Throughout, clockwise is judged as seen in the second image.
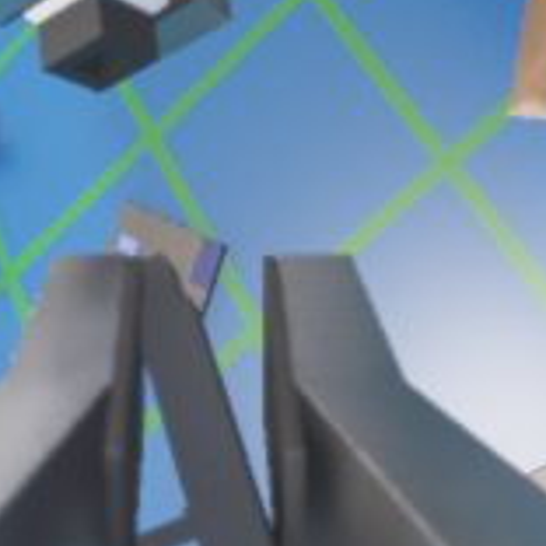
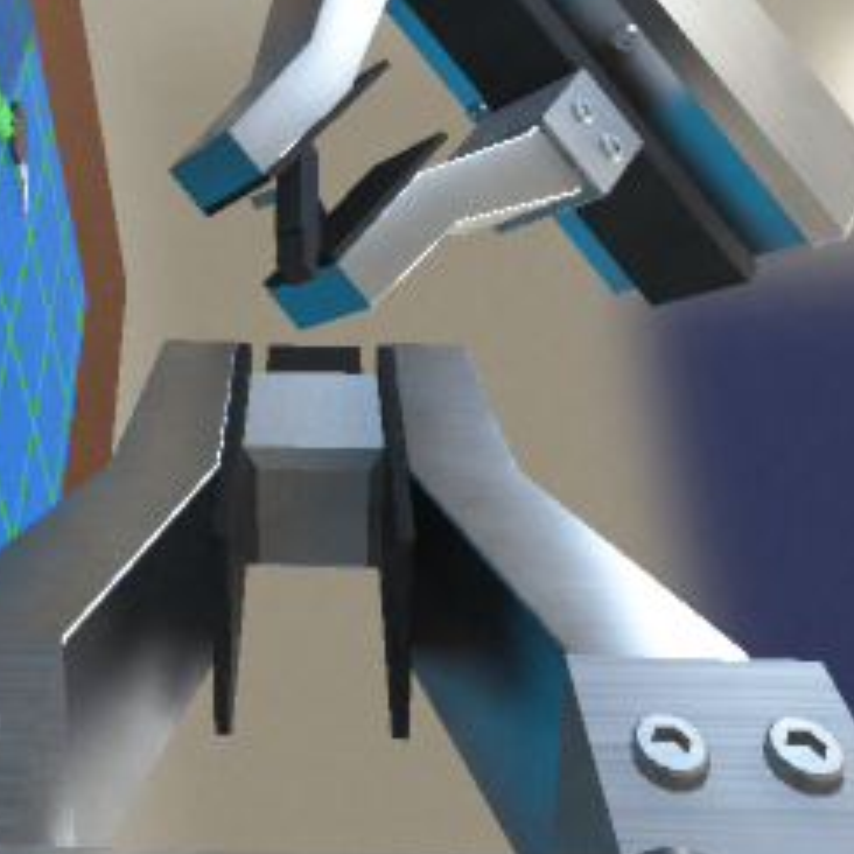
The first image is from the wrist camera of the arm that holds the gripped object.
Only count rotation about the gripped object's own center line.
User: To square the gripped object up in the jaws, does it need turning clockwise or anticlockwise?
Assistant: anticlockwise

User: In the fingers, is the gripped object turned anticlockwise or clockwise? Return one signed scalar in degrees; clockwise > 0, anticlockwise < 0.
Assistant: 16
